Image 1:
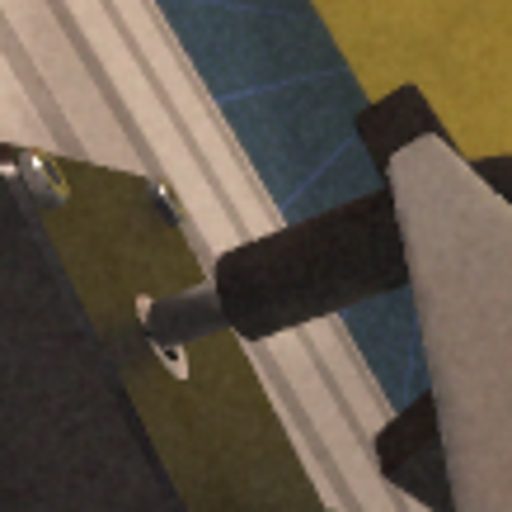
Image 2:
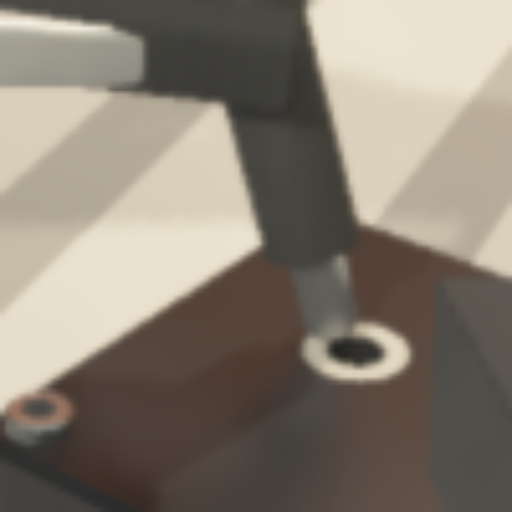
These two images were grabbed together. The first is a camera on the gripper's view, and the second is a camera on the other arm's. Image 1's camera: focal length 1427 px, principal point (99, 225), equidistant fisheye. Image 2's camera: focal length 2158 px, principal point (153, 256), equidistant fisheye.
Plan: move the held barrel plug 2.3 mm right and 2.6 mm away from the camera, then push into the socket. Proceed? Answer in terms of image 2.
No. That move goes the wrong way. Tilt the held barrel plug's tail end 15 degrees right, pivoting on its tip. Shift the held barrel plug 2.3 mm right and 2.6 mm toward the camera. Then guide it straight in.
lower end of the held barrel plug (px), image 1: (155, 328)
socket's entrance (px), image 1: (162, 337)
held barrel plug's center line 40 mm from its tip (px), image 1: (486, 200)
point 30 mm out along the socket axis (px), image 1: (395, 206)
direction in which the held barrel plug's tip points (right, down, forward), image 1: [-0.80, 0.34, 0.49]
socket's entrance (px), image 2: (356, 351)
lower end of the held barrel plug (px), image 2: (334, 331)
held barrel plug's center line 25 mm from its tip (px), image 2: (280, 119)
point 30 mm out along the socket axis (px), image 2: (373, 85)
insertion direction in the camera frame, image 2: [-0.01, 0.87, 0.50]
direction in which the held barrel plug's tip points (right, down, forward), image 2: [0.25, 0.84, 0.48]
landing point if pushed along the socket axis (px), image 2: (334, 336)
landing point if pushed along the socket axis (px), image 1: (150, 331)
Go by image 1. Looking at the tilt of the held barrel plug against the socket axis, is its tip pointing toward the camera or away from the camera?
away
